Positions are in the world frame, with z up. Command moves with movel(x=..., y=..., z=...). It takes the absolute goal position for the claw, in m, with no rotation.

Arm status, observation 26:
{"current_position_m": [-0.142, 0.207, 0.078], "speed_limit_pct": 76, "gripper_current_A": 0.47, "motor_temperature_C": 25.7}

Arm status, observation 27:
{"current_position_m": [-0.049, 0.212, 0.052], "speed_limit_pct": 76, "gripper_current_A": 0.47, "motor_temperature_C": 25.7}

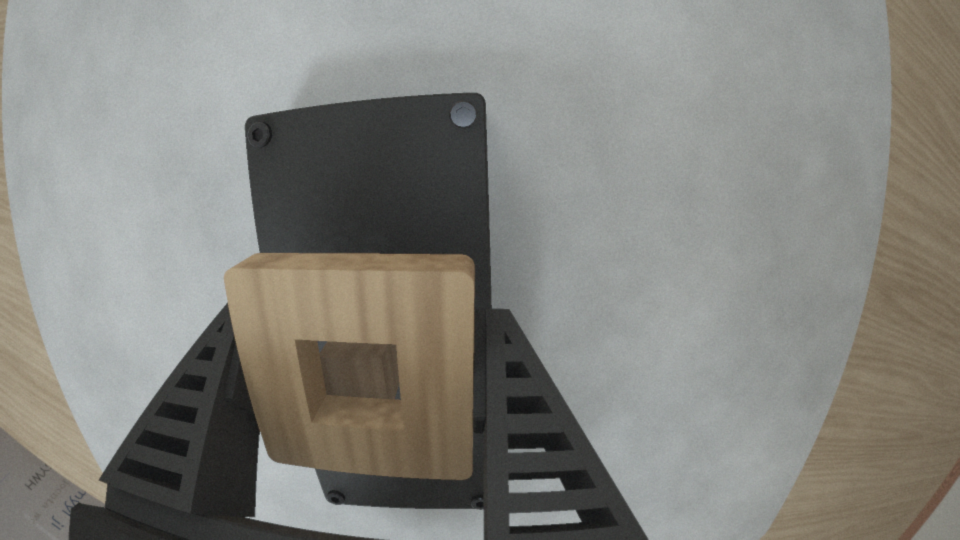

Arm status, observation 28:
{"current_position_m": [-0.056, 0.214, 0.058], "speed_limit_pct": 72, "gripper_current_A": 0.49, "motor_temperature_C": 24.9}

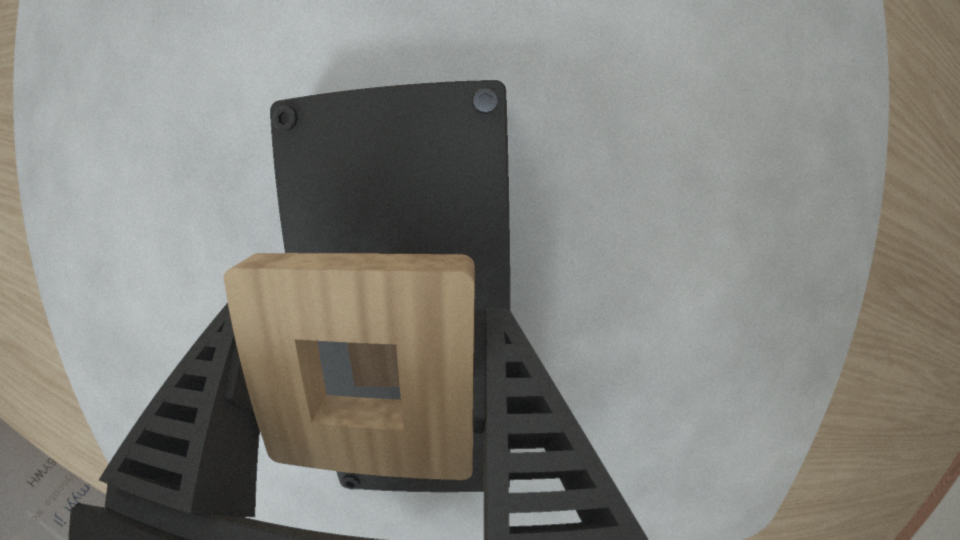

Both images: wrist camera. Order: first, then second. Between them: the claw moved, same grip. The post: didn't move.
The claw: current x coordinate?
-0.056
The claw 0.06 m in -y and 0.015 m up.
movel(x=-0.056, y=0.154, z=0.073)
